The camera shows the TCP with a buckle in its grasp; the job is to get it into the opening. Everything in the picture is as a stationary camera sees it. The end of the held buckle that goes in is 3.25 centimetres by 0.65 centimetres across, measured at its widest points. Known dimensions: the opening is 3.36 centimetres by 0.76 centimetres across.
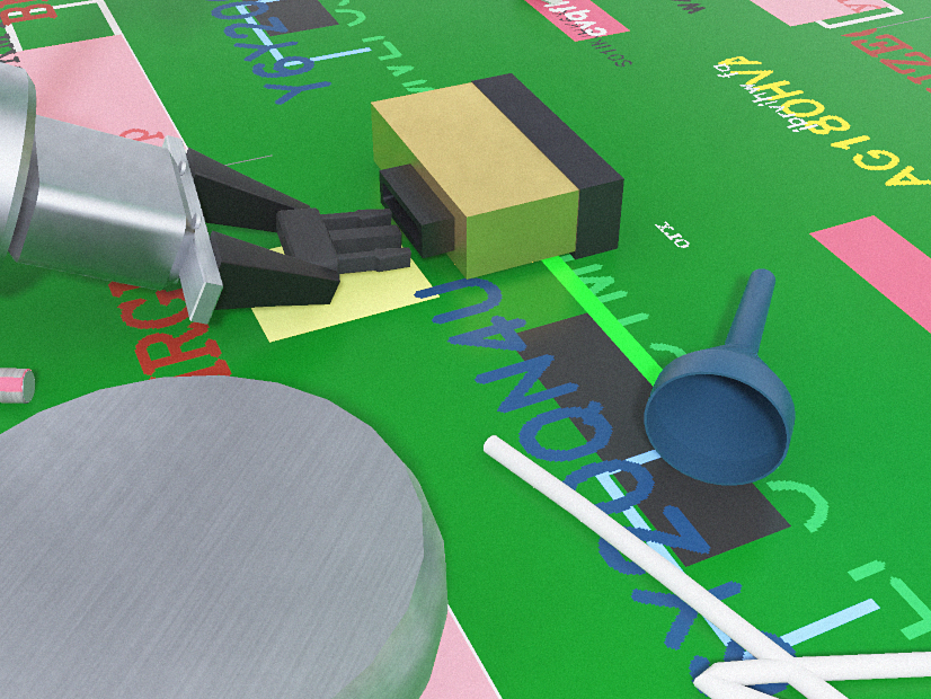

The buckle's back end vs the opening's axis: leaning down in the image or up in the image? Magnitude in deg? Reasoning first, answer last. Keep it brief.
Leading end at (399, 237)
30 mm back along its center line: (314, 245)
If it were straight, that would be at (318, 257)
The difference has a component of 12.3 px up in the image
At about 2.94 px/mm, that's 12.3 / 2.94 = 4.2 mm
Its back end leans asin(4.2 / 30) = 8° that way, so its leading end points down in the image
Answer: up, 8 degrees
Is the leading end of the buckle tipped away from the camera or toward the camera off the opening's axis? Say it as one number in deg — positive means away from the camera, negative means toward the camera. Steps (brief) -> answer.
If it were straight, the buckle would be seen about 73° from end-on
It's seen about 76° from end-on
Its back end leans 76 - 73 = 3° away from the camera, so its leading end points toward the camera
Answer: -3
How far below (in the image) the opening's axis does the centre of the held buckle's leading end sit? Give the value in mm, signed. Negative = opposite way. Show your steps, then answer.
Leading end at (399, 237), opening at (400, 213)
Gap along the axis ≈ 2.6 mm
Pushed straight in, it lands at (406, 235)
Its miss has a component of 23.0 px down in the image
Scale that way ≈ 2.86 px/mm
Offset = 23.0 / 2.86 = 8.0 mm
Answer: 8.0
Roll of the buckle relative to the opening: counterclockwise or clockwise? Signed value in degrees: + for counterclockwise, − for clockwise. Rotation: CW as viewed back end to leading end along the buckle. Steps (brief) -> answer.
Across its leading end, its midline runs from (399, 245) to (400, 229)
Matched to the opening, that would run from (399, 245) to (400, 229)
So it's rolled about 0°
Answer: 0
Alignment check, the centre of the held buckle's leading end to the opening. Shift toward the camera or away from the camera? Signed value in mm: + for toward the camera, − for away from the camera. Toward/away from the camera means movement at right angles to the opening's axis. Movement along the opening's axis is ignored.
-0.9
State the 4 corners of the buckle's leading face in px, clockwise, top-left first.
(389, 208), (411, 251), (410, 267), (388, 223)
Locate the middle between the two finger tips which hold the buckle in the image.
(320, 253)
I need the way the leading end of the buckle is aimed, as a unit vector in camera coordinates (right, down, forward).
[0.94, -0.12, 0.32]
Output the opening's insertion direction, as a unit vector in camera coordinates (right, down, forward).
[0.90, -0.26, 0.36]
